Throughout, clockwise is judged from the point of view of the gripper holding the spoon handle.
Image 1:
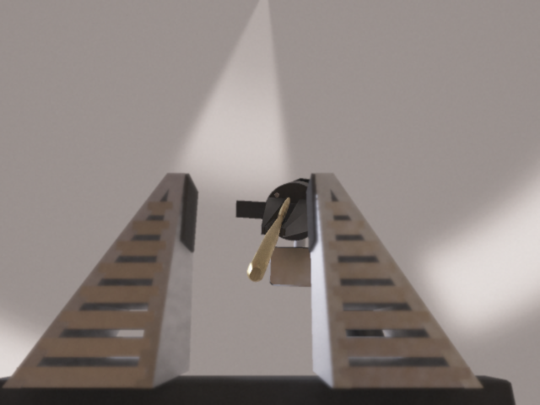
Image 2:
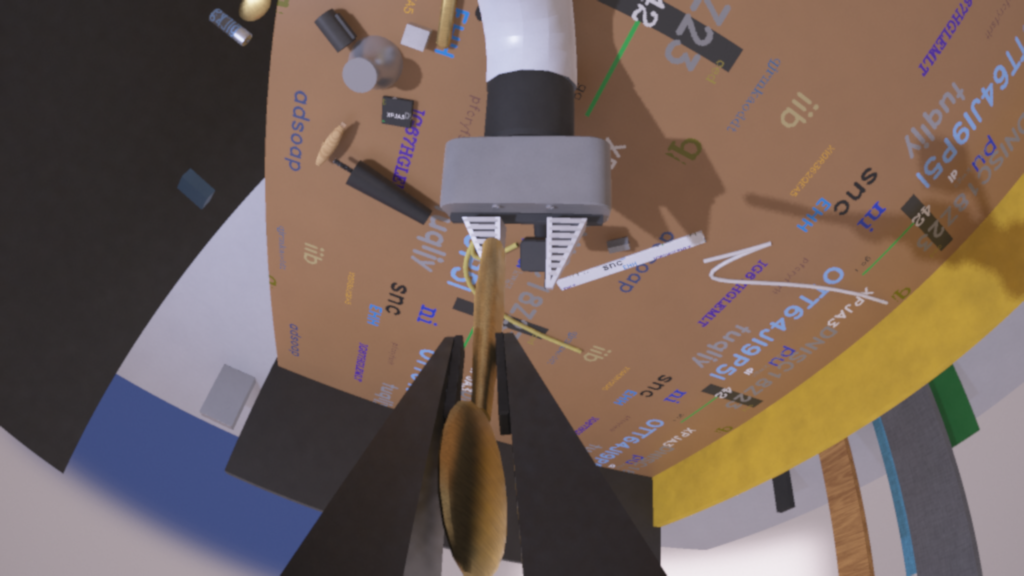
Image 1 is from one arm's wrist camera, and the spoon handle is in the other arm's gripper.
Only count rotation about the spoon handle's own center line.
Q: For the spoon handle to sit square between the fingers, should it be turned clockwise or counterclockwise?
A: Clockwise

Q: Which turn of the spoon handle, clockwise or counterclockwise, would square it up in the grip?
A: Clockwise
